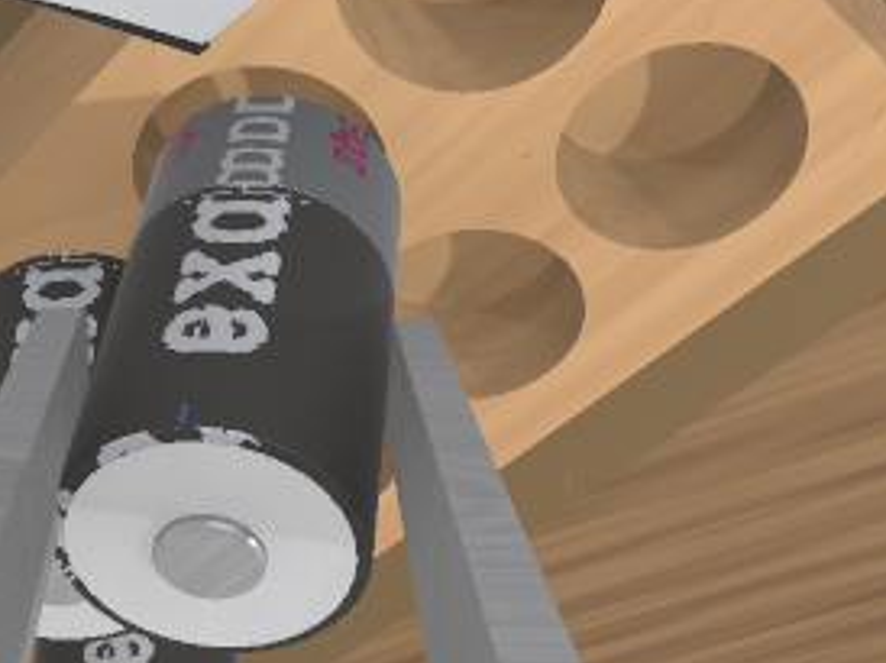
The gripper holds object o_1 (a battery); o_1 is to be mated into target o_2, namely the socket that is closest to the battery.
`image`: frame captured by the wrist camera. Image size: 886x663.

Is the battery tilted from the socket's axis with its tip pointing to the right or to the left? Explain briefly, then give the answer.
Tip at [277, 203]
50 mm back along its center line: [210, 551]
If it were straight, that would be at [277, 586]
The difference has a component of 66.3 px to the left
At about 12.42 px/mm, that's 66.3 / 12.42 = 5.3 mm
Its back end leans asin(5.3 / 50) = 6° that way, so its tip points to the right
Answer: right

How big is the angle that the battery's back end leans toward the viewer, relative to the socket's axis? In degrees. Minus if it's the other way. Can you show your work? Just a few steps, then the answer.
If it were straight, the battery would be seen about 38° from end-on
It's seen about 34° from end-on
Its back end leans 38 - 34 = 4° toward the viewer, so its tip points away from the viewer
Answer: 4

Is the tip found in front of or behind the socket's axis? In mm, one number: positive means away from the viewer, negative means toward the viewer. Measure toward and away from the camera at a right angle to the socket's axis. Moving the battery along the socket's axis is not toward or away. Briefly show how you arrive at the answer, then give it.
Tip at [277, 203], socket at [261, 175]
Gap along the axis ≈ 3.1 mm
Pushed straight in, it lands at [277, 185]
Its miss has a component of 9.7 px away from the viewer
Scale that way ≈ 7.67 px/mm
Offset = 9.7 / 7.67 = 1.3 mm
Answer: 1.3

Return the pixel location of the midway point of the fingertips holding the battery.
[238, 354]

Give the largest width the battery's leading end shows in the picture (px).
251

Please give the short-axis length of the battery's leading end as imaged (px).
207

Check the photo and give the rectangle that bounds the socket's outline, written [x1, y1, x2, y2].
[132, 66, 387, 271]

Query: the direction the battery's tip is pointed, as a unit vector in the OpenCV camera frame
[0.04, -0.67, 0.74]

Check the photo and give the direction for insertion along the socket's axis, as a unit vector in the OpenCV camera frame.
[-0.06, -0.73, 0.68]

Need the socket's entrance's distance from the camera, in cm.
16.4 cm

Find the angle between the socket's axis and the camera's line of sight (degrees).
37

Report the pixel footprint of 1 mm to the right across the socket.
9.6
